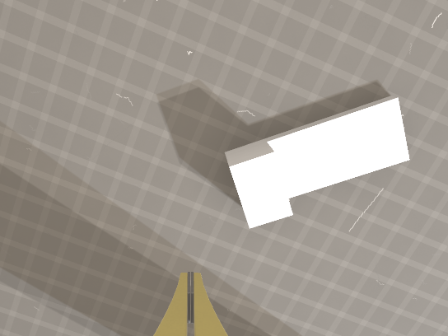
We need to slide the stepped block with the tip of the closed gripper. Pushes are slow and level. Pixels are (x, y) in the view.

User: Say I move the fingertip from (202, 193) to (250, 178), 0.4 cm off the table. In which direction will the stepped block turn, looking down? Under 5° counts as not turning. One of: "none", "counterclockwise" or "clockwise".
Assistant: none
